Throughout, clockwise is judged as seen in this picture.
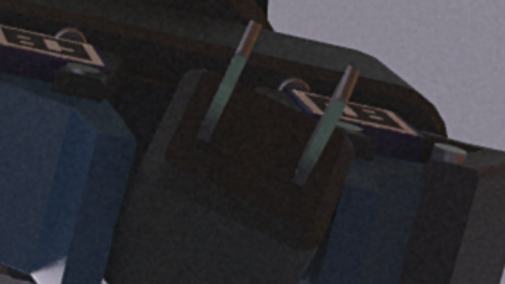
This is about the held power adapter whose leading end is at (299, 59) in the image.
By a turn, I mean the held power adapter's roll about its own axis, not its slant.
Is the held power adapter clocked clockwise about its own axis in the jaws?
Yes
